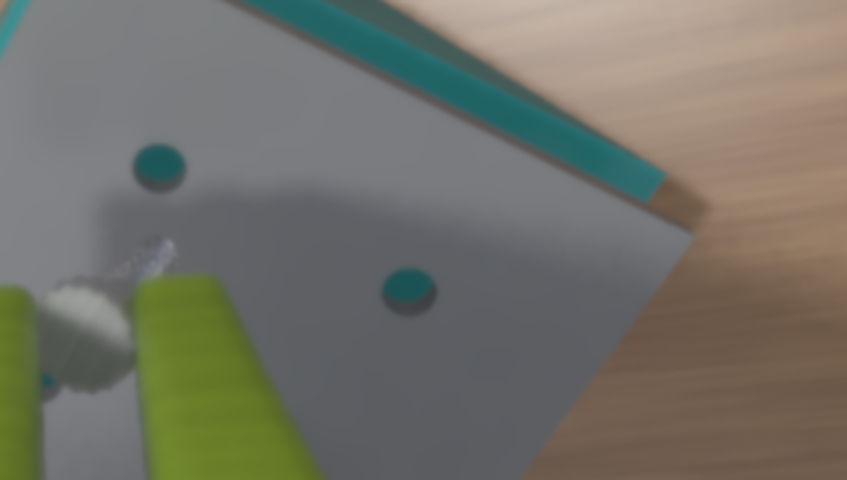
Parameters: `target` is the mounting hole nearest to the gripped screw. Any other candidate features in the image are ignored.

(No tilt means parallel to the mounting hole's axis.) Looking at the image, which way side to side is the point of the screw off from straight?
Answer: Right
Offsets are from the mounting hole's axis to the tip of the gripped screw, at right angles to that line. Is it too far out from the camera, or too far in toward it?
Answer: Too far out from the camera, 3 mm.
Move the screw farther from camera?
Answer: No
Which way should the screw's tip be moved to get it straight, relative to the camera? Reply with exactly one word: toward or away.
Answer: toward
